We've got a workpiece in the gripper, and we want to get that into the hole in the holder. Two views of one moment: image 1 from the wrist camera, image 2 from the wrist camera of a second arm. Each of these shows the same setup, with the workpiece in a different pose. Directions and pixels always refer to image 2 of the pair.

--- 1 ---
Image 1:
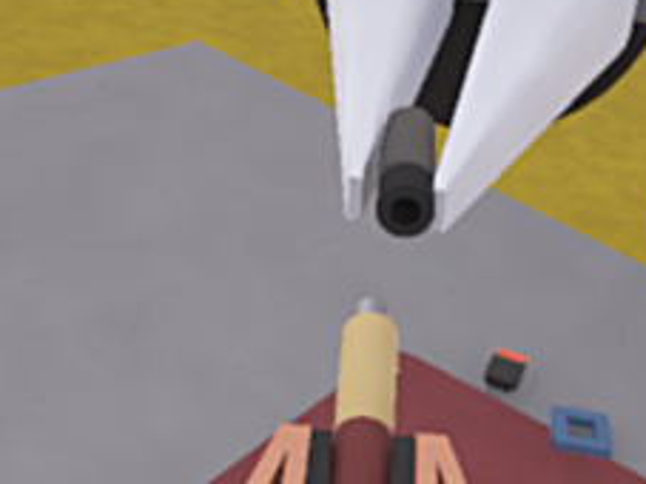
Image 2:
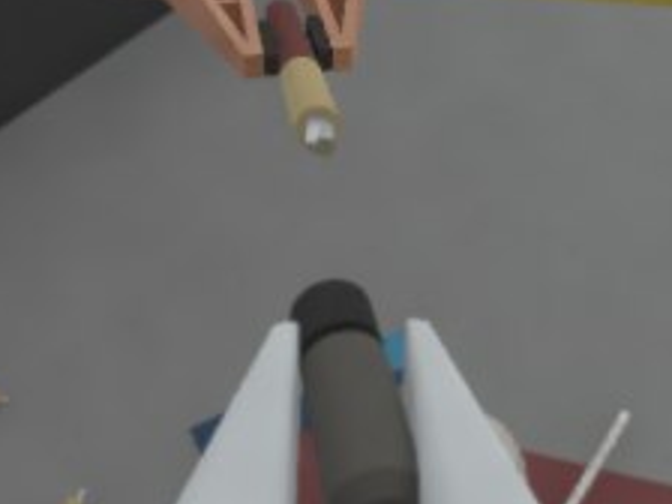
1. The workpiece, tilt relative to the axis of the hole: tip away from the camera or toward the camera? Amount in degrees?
0°
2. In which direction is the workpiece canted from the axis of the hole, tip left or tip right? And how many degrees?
0°
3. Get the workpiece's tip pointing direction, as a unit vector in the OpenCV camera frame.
[0.17, 0.39, -0.90]

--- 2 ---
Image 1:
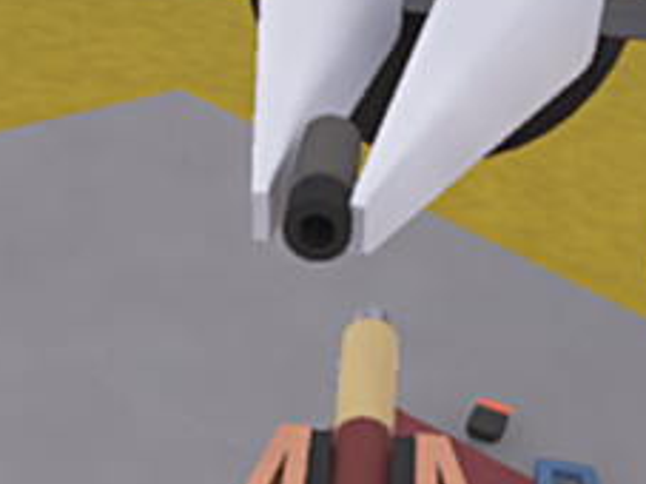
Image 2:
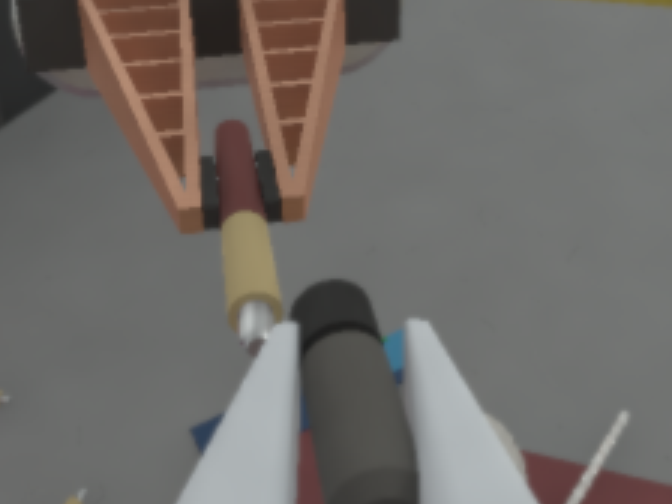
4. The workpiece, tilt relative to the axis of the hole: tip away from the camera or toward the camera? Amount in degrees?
0°
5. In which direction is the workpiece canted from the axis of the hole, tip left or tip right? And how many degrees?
0°
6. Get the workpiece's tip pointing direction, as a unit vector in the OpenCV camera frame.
[0.17, 0.39, -0.90]

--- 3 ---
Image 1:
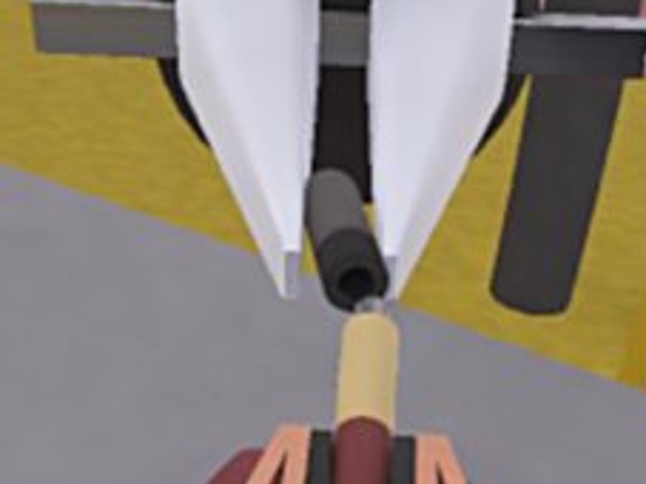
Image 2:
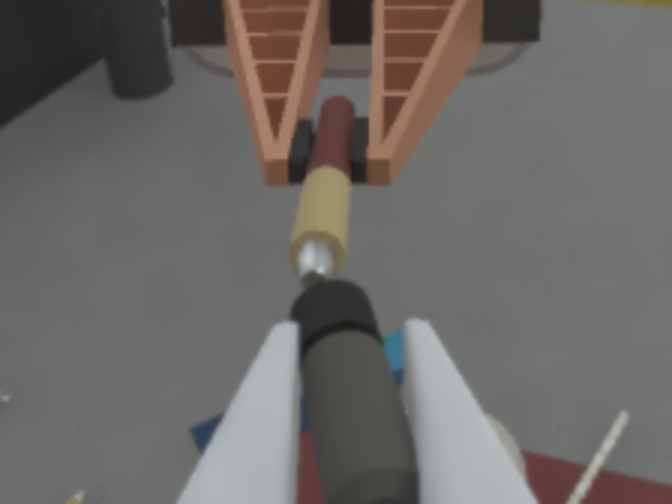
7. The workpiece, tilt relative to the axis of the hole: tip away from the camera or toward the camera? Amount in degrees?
7° toward
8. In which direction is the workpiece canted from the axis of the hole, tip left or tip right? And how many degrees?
11° left
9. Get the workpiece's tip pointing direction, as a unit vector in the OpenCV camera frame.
[-0.04, 0.32, -0.95]

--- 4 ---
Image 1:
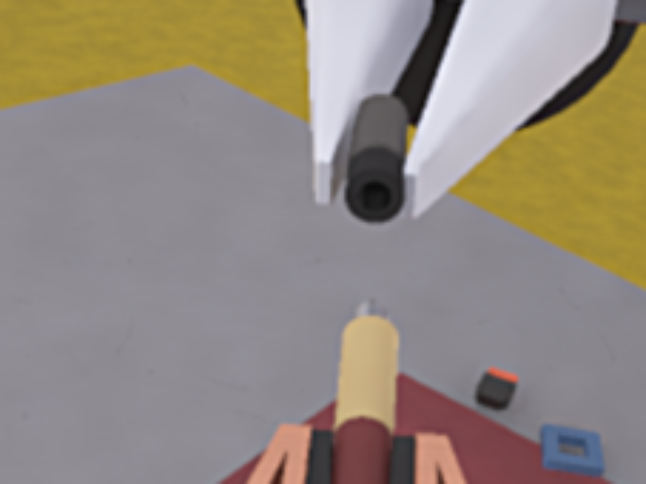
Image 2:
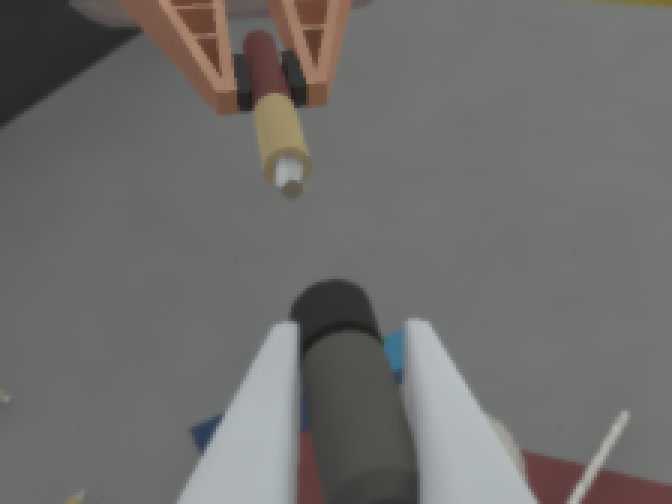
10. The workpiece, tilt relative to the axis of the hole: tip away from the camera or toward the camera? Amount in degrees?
0°
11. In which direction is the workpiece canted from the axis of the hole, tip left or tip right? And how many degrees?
0°
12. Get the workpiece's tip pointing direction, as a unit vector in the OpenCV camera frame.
[0.17, 0.39, -0.91]

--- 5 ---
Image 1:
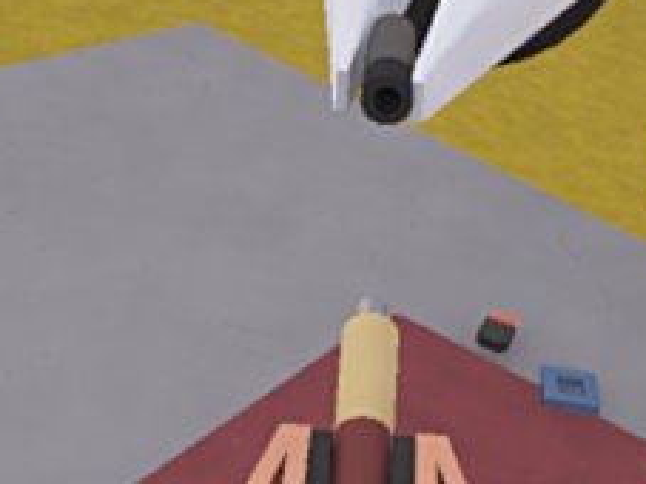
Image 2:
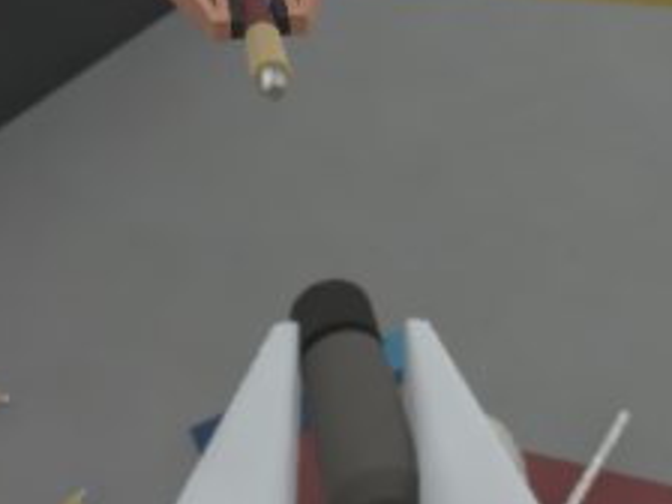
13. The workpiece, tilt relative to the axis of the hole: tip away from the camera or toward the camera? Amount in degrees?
0°
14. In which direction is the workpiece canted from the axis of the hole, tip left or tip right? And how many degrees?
0°
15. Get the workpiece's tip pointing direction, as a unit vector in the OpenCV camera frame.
[0.17, 0.39, -0.90]

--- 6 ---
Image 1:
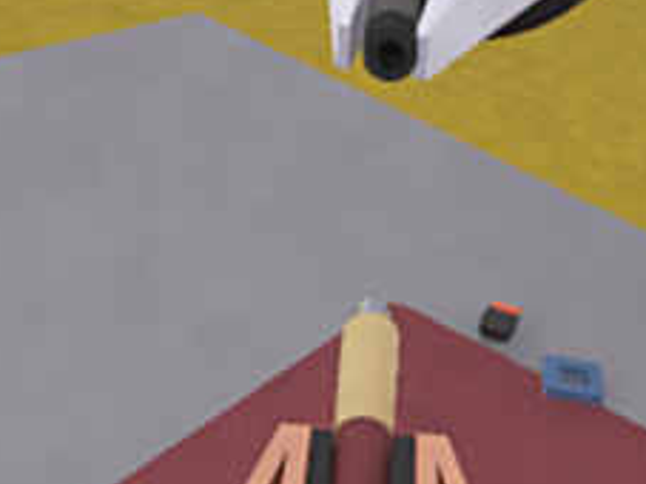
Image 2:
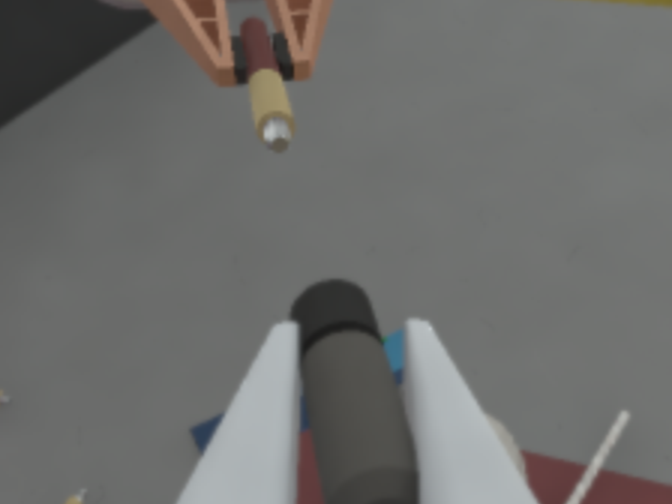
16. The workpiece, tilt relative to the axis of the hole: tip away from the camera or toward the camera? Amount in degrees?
0°
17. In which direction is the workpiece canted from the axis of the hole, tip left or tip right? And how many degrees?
0°
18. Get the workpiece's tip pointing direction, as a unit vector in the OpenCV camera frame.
[0.17, 0.39, -0.90]
